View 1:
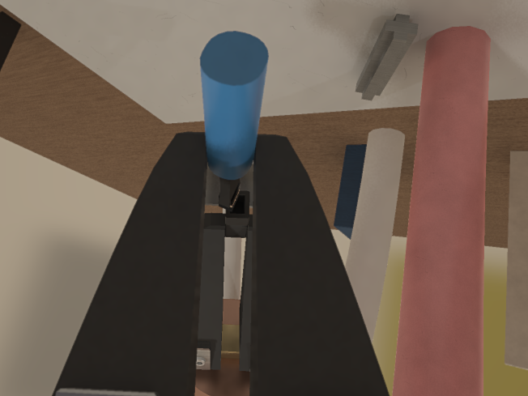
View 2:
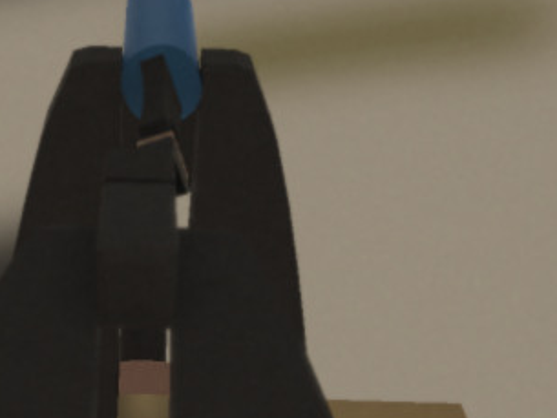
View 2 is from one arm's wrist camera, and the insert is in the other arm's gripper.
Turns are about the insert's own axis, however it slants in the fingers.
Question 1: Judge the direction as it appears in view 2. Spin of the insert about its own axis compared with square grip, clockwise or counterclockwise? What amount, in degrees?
counterclockwise, 21 degrees

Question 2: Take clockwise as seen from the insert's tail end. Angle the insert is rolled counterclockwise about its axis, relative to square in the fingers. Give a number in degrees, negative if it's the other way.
-21

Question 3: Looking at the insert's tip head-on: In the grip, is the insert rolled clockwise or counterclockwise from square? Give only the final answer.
counterclockwise
